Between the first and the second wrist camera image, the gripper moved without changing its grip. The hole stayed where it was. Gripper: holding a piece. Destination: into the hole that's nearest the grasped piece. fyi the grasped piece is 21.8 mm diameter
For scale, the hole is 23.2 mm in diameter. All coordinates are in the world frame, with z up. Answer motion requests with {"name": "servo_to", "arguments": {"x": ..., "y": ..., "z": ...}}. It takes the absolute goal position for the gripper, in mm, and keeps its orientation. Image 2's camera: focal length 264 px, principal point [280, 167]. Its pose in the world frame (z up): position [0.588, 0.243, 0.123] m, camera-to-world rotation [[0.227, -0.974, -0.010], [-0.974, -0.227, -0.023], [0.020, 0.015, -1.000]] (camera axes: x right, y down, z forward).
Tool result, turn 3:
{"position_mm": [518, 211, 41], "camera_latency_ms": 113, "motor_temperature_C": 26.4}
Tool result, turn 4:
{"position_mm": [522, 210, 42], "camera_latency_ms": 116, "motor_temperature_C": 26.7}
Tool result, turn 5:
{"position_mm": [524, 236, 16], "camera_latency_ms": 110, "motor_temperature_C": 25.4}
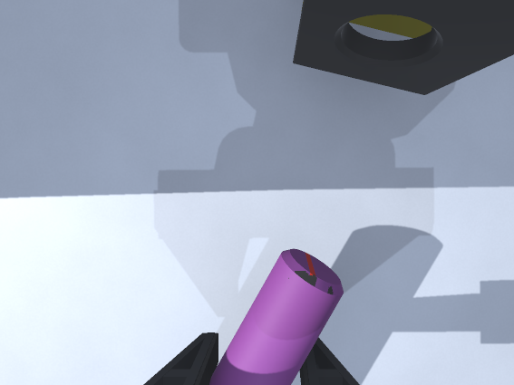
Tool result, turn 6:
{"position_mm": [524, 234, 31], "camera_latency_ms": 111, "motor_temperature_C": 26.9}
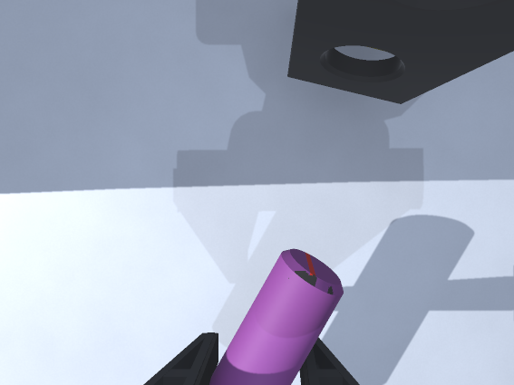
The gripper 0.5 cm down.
{"name": "servo_to", "arguments": {"x": 524, "y": 234, "z": 26}}
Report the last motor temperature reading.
26.9 C
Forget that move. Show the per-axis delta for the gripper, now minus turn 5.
[0, -2, 15]
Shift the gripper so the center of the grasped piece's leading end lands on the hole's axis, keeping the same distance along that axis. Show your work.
Now at [524, 234, 31]
Move by [0, 0, -2]
x: 524 + 0 = 524
y: 234 + 0 = 234
z: 31 - 2 = 29
Answer: {"name": "servo_to", "arguments": {"x": 524, "y": 234, "z": 29}}
